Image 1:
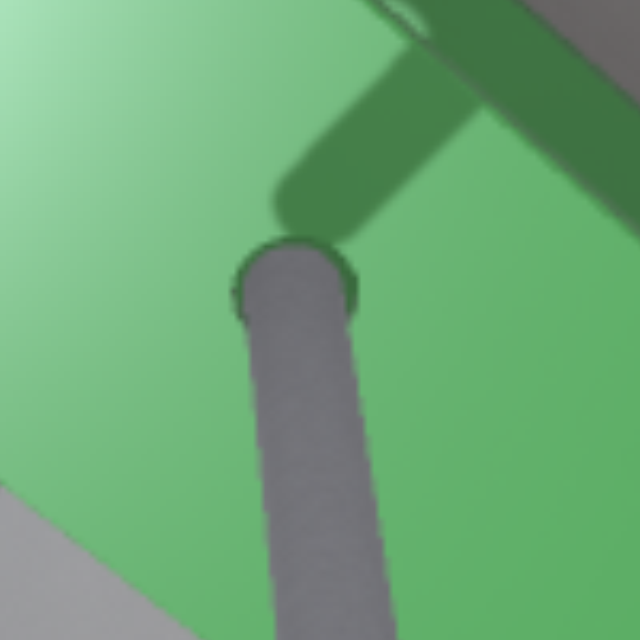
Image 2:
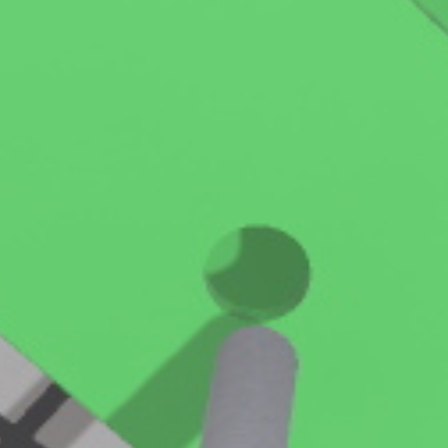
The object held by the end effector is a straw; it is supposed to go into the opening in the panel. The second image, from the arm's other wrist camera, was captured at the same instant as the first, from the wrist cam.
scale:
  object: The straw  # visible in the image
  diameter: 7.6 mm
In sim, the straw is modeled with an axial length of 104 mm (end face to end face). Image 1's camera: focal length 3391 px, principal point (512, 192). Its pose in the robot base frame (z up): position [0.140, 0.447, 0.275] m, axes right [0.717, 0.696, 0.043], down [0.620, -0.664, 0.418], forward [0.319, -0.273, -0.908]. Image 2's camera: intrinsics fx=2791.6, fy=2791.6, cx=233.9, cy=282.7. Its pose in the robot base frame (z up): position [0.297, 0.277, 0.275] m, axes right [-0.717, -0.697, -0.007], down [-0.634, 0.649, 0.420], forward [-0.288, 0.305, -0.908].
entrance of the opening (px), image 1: (295, 293)
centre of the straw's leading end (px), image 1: (292, 290)
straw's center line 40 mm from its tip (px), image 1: (326, 557)
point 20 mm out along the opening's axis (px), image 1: (291, 413)
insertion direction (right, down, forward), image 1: [-0.04, -0.42, 0.91]
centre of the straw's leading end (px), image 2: (257, 362)
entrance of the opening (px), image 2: (257, 274)
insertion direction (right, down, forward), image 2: [0.01, -0.42, 0.91]
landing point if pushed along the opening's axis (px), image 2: (257, 320)
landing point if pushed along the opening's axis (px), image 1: (294, 238)

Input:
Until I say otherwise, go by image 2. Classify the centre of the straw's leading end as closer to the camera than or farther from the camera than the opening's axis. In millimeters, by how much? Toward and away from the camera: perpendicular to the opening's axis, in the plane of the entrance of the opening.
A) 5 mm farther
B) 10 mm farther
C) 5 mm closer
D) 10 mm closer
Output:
A

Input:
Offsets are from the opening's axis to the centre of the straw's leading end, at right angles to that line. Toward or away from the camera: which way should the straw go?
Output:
Toward the camera

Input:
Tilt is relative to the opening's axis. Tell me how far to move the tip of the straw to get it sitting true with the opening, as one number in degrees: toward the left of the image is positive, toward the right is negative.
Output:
4°

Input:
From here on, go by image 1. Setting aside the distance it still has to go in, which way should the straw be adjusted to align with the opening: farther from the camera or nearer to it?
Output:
Farther

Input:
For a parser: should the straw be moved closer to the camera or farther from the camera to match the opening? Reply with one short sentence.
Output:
It should be moved farther from the camera.

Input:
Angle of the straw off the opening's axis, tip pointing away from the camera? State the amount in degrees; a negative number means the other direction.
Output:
0
